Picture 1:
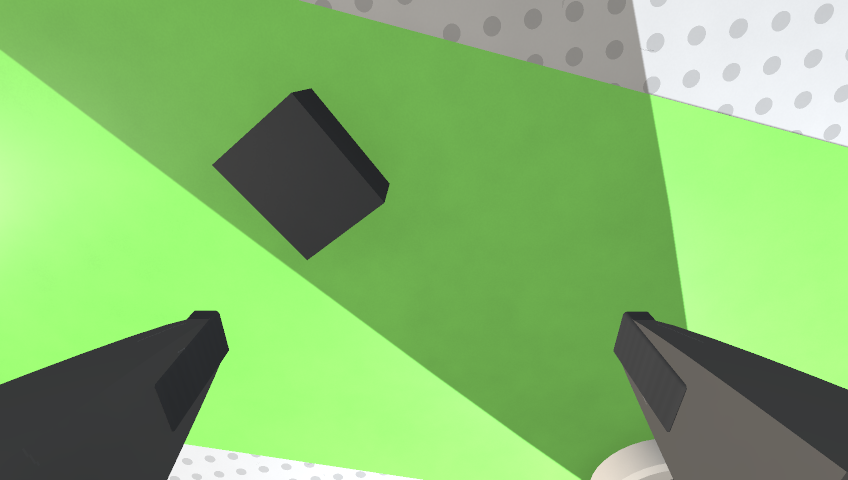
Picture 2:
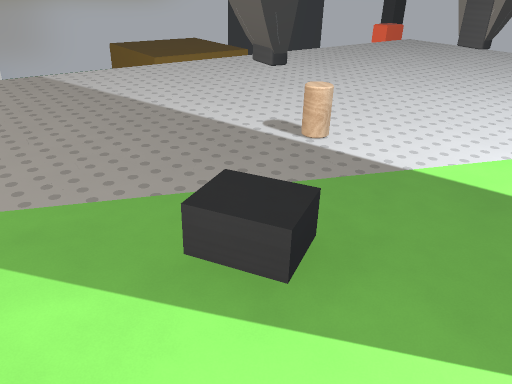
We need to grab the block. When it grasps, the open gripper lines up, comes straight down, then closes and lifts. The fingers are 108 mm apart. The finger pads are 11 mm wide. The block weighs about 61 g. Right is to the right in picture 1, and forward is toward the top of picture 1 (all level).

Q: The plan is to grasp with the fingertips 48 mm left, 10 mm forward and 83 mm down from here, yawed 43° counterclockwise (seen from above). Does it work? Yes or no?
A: Yes
